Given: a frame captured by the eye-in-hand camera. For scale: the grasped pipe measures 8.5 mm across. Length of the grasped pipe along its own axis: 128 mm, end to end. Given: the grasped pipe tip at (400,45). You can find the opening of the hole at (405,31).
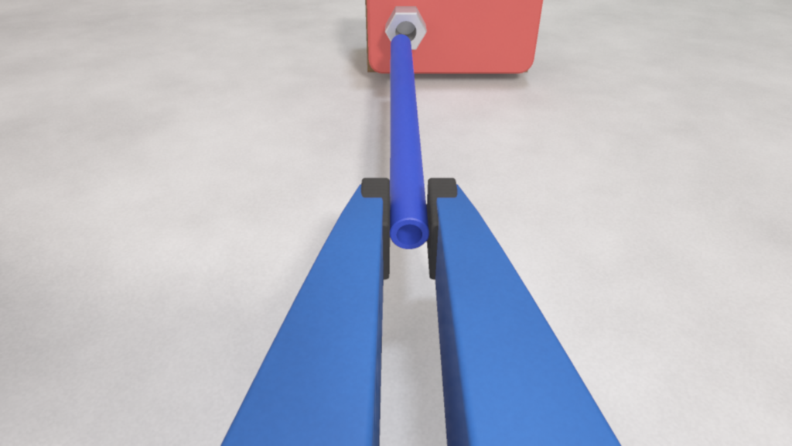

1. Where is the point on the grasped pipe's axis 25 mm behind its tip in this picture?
(401,66)
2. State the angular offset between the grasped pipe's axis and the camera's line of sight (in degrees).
18
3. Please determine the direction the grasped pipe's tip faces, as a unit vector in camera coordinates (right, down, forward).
[-0.01, -0.59, 0.81]
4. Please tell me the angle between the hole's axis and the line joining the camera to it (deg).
17
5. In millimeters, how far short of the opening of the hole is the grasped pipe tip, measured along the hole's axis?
4.7 mm
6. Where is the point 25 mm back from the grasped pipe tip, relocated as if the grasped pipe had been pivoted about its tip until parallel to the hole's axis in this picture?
(401,66)
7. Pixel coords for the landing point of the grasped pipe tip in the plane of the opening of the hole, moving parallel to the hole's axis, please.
(400,41)
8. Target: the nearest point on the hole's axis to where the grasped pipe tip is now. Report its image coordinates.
(406,35)
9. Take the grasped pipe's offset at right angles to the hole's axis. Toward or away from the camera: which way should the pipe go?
Toward the camera
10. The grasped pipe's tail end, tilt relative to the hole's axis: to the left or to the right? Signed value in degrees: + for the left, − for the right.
0
